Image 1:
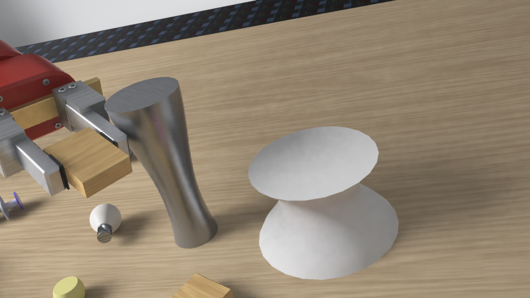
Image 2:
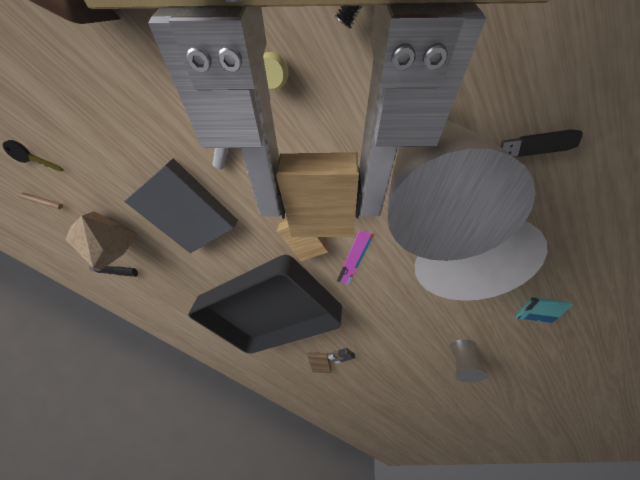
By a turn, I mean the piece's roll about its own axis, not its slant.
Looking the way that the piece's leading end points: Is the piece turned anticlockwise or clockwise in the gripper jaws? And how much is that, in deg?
clockwise, 2 deg
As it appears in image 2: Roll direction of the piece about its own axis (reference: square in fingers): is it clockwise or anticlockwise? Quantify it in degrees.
clockwise, 2 deg
